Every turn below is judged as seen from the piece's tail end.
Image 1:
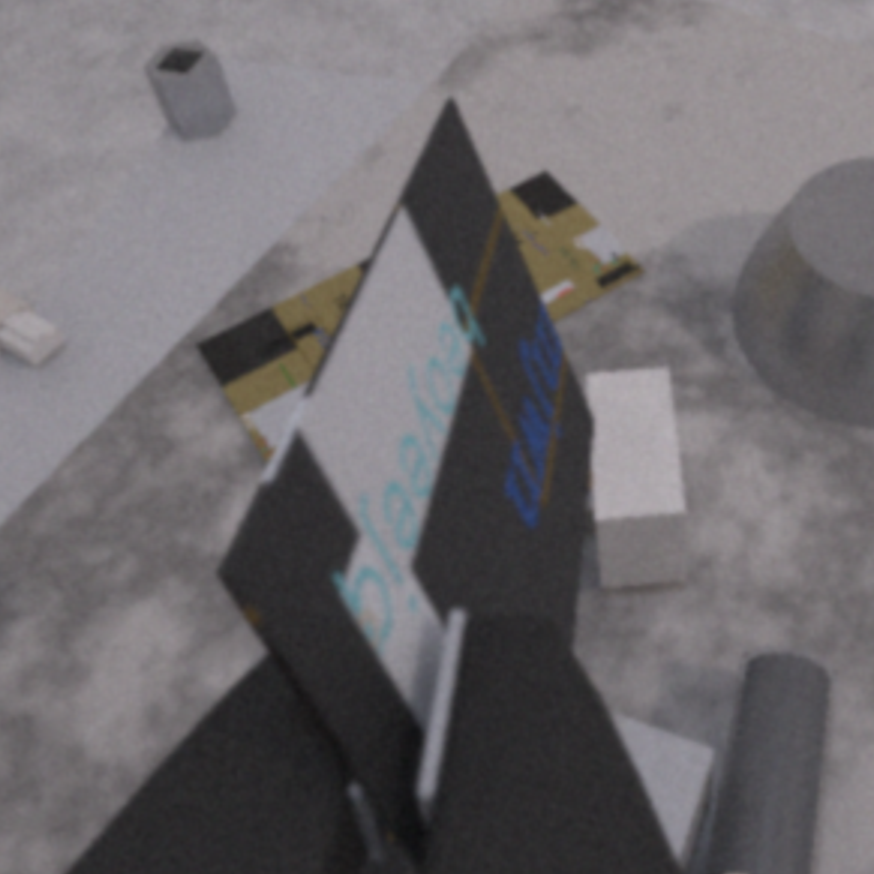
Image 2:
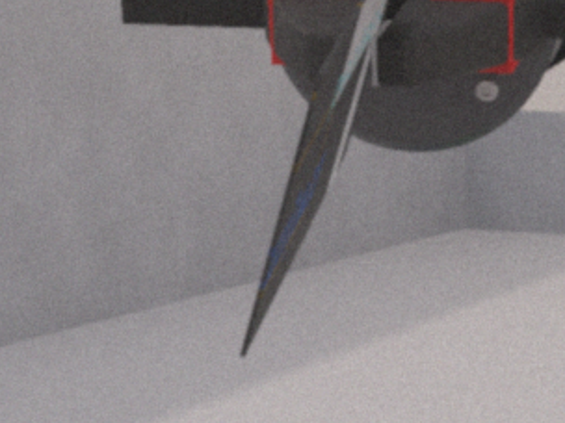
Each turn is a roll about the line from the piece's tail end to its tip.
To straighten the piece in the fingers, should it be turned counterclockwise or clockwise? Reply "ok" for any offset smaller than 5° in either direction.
clockwise
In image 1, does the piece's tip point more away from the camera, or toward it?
away
